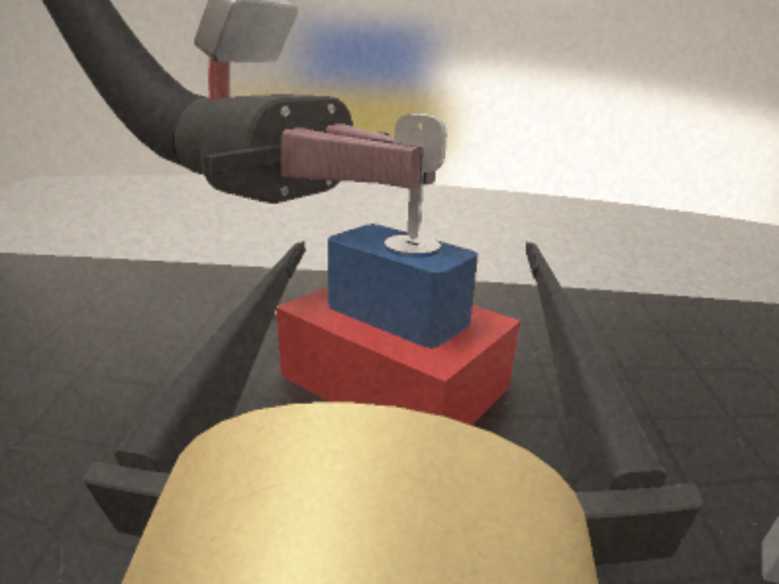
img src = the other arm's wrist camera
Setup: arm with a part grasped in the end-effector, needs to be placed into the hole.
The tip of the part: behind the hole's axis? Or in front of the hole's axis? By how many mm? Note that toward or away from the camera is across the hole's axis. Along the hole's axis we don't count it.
Unclear from this view: probably between 6.0 mm in front and 6.0 mm behind. A closer look or another angle would help.

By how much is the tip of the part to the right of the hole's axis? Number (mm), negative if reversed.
+0.5

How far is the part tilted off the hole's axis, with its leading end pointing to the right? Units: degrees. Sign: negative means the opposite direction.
0

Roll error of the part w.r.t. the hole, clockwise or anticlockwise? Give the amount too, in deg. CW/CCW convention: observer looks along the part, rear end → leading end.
Unclear from this view: probably between 13 deg clockwise and 54 deg anticlockwise. A closer look or another angle would help.

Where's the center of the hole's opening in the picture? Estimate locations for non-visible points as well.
[412, 243]

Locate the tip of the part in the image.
[413, 239]

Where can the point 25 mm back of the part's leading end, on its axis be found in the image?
[416, 187]

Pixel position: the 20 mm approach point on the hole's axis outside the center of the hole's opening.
[415, 201]

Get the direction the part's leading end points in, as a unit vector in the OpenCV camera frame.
[-0.07, 0.91, 0.41]

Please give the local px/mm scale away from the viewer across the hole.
0.7

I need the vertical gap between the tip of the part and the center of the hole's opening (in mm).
1.0

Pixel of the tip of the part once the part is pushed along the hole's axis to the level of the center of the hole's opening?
[413, 241]

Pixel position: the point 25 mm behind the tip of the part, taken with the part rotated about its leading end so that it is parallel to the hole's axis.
[417, 187]
